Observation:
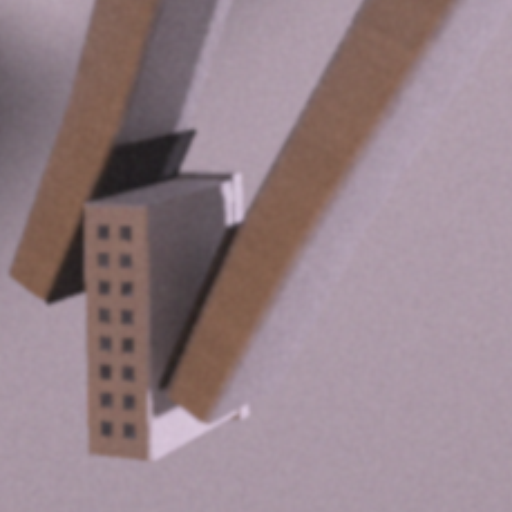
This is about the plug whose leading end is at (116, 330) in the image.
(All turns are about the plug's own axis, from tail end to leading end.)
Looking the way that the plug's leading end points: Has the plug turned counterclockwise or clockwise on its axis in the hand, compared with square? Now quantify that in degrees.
29 degrees clockwise

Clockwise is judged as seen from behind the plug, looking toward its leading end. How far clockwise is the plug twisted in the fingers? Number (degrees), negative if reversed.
29
